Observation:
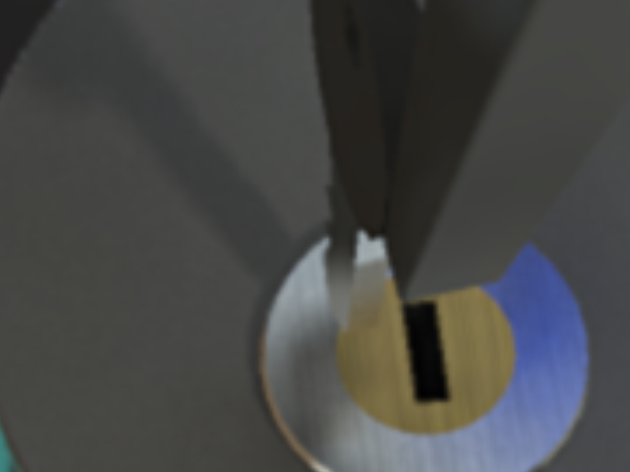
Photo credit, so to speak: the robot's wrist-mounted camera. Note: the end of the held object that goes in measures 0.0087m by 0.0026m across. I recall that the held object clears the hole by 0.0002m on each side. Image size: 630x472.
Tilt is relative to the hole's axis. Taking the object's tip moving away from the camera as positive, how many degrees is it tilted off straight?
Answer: -2°
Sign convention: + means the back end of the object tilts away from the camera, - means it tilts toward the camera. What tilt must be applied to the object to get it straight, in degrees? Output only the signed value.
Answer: -2
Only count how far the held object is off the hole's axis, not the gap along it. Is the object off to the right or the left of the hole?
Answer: It's off to the left.
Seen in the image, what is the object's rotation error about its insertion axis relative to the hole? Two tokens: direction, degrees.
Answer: anticlockwise 7
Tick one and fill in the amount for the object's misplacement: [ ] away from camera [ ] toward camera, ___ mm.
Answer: Away from camera, 1.7 mm
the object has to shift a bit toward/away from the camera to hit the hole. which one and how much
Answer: toward, 1.7 mm
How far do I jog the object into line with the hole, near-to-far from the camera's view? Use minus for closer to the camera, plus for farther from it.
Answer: -1.7 mm
